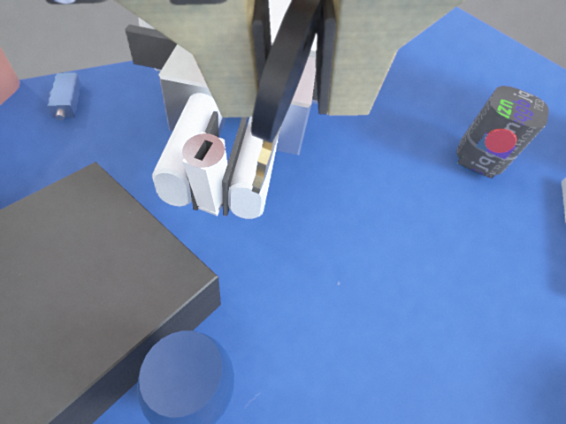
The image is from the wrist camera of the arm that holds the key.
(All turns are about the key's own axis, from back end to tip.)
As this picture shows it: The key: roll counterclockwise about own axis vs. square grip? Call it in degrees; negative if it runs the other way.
-19
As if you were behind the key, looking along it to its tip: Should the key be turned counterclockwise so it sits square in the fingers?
Yes
